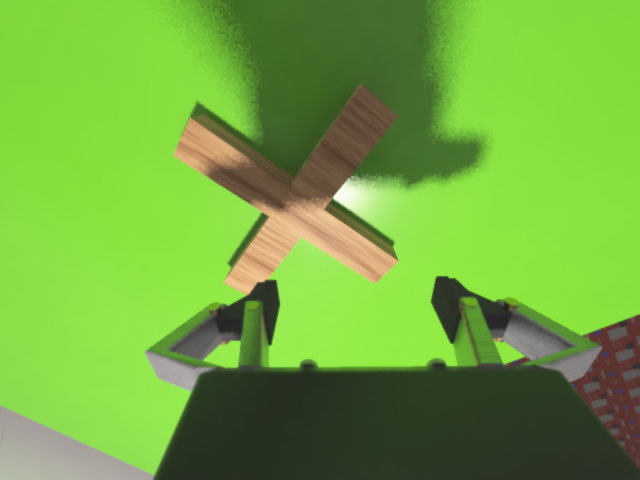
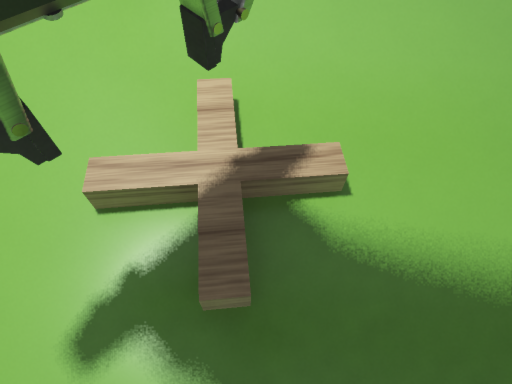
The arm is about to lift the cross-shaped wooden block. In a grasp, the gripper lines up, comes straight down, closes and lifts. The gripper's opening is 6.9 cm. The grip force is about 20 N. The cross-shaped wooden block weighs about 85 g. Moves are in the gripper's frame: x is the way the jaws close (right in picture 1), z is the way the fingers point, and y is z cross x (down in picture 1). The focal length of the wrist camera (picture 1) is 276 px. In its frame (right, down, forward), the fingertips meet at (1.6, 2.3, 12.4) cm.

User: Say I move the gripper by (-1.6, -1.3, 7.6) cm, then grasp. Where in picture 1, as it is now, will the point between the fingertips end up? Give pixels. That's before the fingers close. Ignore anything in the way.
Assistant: (322, 201)

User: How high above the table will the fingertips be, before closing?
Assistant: 0.8 cm

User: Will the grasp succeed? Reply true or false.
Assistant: false

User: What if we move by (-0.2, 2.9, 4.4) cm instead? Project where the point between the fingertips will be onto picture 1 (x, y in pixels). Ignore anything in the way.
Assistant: (345, 280)

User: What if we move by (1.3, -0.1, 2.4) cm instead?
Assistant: (375, 258)

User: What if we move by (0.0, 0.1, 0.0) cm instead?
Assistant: (354, 293)

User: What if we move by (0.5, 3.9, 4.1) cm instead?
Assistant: (355, 296)
